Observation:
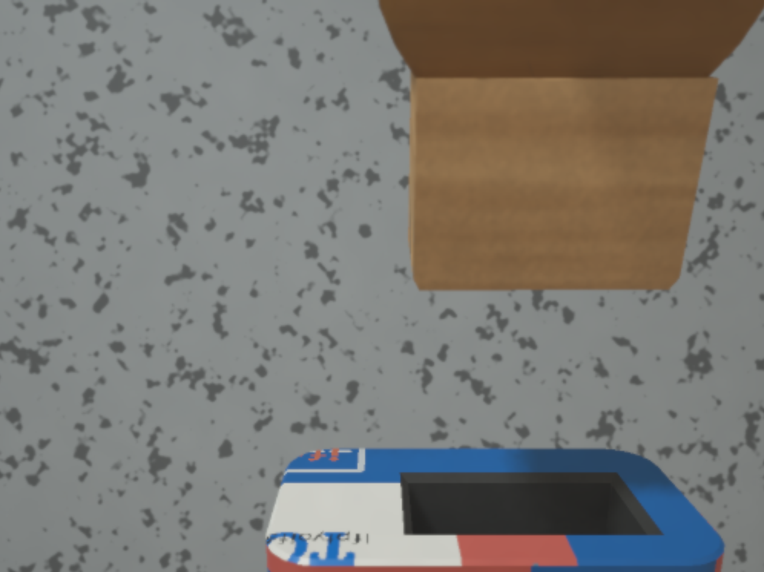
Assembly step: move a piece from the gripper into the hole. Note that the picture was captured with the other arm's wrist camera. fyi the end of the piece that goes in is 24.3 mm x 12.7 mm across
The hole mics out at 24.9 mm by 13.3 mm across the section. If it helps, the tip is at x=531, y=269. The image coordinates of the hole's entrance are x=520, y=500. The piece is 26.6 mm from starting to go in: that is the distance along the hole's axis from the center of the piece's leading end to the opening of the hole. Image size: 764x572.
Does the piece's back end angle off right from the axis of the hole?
Yes
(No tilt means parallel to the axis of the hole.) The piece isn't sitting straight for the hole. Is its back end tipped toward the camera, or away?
Toward
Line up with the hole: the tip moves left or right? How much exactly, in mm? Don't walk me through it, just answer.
0.3 mm right
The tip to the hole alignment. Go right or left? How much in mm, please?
0.3 mm right
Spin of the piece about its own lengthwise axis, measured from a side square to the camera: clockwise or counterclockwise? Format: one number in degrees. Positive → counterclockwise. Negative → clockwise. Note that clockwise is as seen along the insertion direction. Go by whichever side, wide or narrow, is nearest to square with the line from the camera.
12
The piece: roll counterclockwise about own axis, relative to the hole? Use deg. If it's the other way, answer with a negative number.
0
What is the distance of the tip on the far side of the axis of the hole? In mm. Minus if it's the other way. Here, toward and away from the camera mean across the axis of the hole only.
-1.8
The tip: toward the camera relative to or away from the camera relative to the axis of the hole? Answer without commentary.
Toward
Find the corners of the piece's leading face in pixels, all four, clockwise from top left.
x=413, y=251, x=628, y=250, x=669, y=289, x=419, y=290
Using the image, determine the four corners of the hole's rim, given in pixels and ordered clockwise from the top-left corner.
x=408, y=475, x=611, y=475, x=651, y=530, x=413, y=530
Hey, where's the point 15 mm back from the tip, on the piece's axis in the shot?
x=547, y=110
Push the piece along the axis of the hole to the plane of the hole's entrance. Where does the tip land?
x=516, y=508
